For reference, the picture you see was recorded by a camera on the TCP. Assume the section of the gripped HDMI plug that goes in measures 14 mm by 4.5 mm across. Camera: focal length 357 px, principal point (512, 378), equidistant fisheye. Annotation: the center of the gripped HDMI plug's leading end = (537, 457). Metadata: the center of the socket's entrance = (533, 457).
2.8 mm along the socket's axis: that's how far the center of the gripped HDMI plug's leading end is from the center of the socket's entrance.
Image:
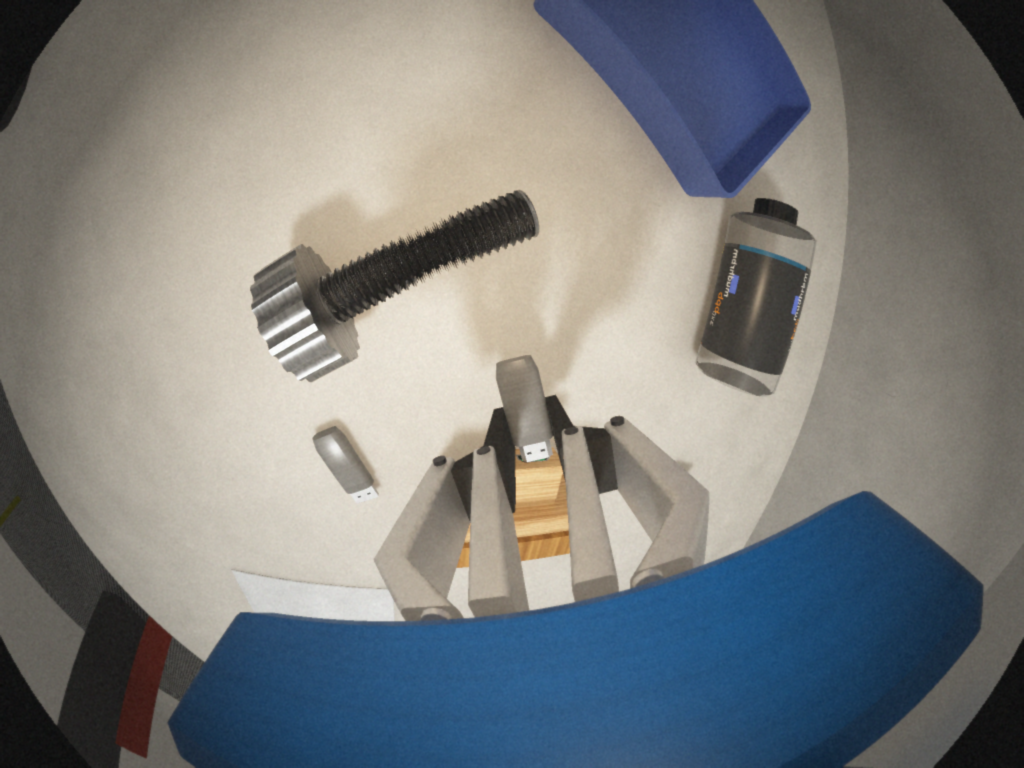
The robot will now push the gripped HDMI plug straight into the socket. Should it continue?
Not yet. Swing the gripped HDMI plug's back end 21° right and 5° to the near side, pivoting on its tip. Roll it 14° counterclockwise, as seen from its back end. Shift the gripped HDMI plug 1.8 mm left and 3.4 mm to the far side. Then slide it straight in.
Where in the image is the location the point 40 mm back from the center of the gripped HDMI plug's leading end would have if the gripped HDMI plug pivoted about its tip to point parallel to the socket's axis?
(552, 376)
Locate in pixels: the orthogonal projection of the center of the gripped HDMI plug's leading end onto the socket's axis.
(534, 452)
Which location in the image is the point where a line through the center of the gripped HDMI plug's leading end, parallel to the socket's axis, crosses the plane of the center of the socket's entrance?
(536, 462)
